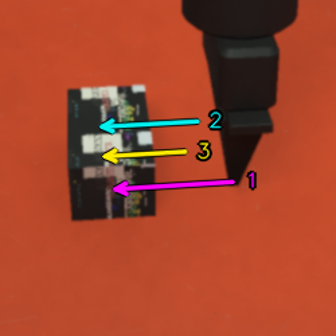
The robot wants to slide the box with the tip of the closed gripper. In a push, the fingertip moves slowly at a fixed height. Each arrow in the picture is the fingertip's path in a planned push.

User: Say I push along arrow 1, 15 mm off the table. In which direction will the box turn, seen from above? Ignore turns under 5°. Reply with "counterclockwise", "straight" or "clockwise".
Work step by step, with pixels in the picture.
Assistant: The push goes from (232, 181) to (115, 189).
In the picture, it goes mostly left.
The center of mass is at (109, 149). Projected to the push's height, it's at (110, 154).
The push's line passes below the center of mass.
Pushing left, below the center of mass, turns it clockwise.
Answer: clockwise
